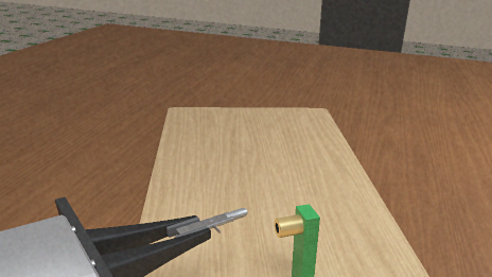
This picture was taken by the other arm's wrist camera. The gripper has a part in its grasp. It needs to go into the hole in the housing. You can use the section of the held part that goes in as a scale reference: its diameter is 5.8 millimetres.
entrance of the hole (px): (277, 228)
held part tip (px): (246, 211)
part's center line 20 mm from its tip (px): (217, 220)
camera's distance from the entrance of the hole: 27.7 cm
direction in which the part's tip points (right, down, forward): [0.80, -0.30, 0.53]
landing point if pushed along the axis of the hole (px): (268, 207)
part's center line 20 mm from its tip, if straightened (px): (214, 216)

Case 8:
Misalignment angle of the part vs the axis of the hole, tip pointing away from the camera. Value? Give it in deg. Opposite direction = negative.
12

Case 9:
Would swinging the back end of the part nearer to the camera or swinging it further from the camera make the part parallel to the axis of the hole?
further

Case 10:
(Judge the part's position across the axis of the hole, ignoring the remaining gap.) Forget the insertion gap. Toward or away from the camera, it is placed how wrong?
Too far away from the camera

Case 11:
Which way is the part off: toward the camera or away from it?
Away from the camera, 11 mm.

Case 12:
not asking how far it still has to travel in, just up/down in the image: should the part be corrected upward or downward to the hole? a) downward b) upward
a

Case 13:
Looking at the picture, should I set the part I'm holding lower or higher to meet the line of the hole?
lower

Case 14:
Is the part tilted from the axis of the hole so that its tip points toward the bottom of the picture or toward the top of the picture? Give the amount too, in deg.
9 deg up

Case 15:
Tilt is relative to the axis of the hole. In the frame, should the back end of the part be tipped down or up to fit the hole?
up
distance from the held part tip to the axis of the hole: 17 mm
